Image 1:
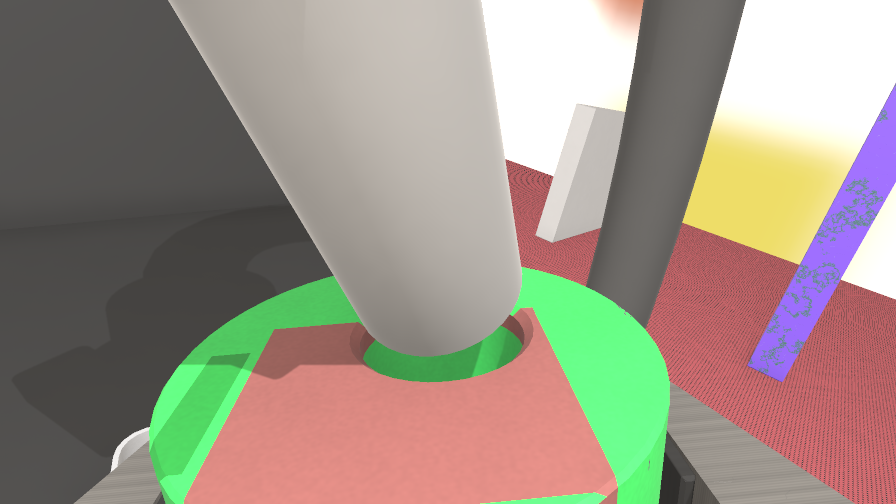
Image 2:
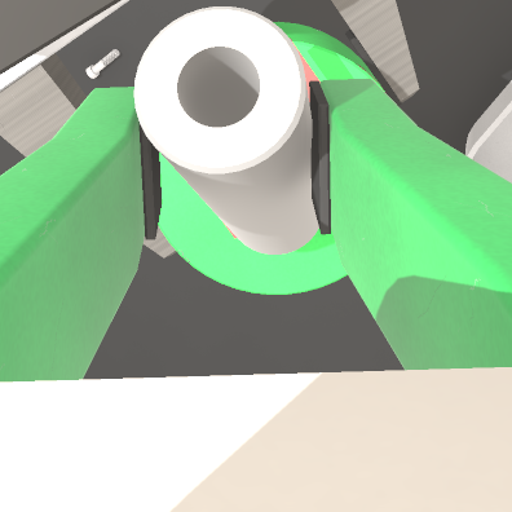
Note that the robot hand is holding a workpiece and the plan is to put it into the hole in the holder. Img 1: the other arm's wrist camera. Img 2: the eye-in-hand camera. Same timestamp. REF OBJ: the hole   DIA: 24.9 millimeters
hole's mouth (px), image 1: (441, 328)
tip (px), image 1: (437, 281)
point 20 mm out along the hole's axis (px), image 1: (431, 199)
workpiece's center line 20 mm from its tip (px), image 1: (400, 177)
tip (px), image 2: (274, 204)
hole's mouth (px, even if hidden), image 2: (273, 193)
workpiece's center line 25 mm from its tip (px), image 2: (266, 187)
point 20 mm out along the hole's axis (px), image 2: (277, 222)
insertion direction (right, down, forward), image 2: [0.01, -0.19, 0.98]
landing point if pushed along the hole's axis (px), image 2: (273, 193)
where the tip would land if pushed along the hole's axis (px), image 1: (441, 328)
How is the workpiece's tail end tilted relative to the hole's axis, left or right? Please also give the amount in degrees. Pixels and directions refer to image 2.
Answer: left, 3°
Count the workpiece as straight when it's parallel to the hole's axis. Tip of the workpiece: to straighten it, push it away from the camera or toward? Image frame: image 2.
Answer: Toward
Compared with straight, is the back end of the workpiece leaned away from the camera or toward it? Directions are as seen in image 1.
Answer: Toward the camera
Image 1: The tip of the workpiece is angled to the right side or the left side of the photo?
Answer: It is angled to the right side.
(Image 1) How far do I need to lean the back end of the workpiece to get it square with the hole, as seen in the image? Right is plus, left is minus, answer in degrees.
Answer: 10°
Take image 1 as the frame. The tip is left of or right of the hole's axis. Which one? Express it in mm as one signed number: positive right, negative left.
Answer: 0.0
